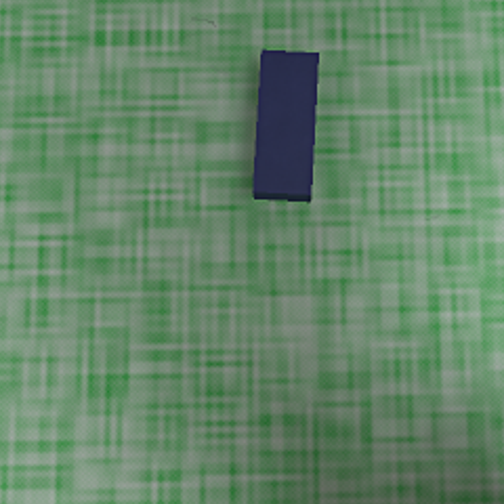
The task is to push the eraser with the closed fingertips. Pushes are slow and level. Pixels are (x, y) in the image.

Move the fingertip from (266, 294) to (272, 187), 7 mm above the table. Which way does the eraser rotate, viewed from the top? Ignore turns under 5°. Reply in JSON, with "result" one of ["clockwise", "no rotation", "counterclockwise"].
{"result": "no rotation"}
